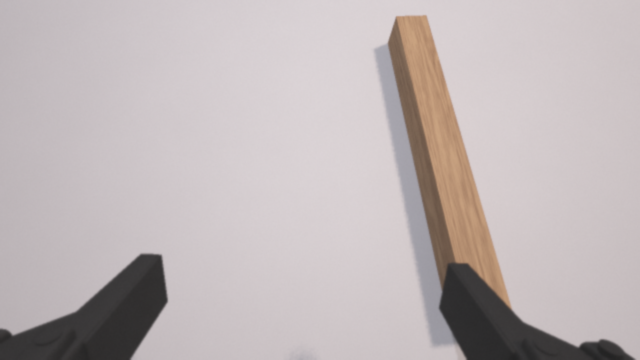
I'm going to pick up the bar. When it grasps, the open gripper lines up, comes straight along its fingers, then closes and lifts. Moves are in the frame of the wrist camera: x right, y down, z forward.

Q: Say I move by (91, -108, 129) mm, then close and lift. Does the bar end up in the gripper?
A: Yes

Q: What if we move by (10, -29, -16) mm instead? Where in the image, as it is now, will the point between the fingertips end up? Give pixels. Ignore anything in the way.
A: (338, 200)
